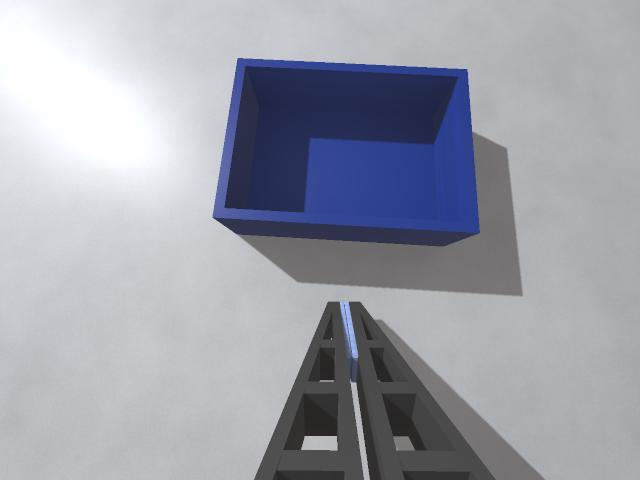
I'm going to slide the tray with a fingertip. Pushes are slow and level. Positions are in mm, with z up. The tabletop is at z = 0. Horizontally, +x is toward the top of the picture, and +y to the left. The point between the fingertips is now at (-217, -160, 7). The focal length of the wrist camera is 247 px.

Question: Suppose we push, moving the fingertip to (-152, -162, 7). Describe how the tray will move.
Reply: It slides along with almost no turn.

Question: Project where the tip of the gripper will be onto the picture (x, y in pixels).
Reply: (345, 171)

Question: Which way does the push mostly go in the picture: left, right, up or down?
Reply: up
